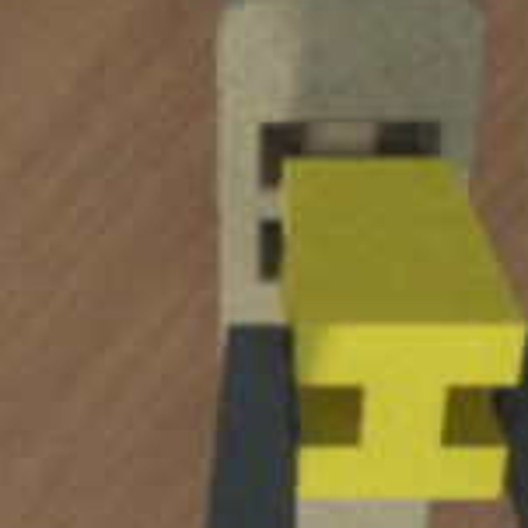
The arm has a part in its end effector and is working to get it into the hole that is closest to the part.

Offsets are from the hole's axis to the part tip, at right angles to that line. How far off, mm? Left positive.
-1 mm
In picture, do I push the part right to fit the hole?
No
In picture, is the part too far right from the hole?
Yes
